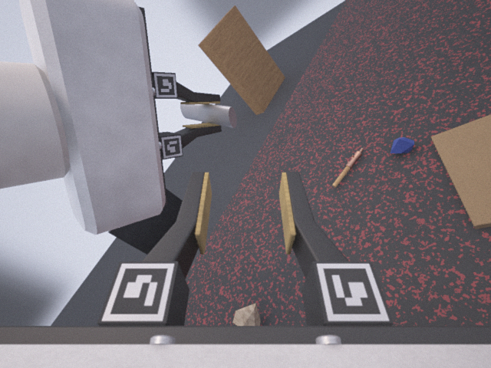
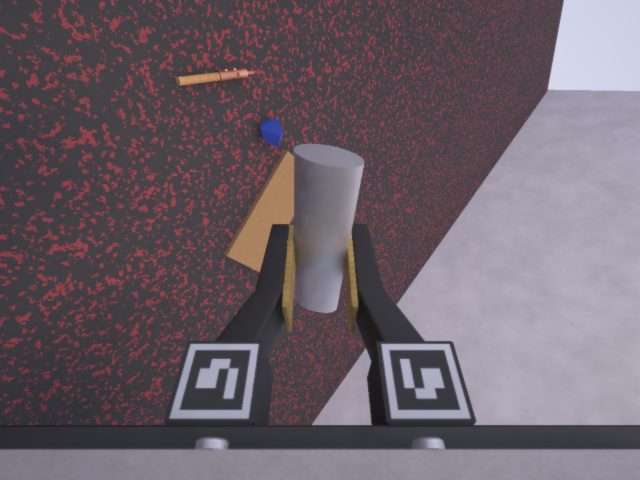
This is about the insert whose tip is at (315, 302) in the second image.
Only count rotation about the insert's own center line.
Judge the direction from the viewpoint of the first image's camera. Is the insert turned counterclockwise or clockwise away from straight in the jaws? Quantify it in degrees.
counterclockwise, 16.3°
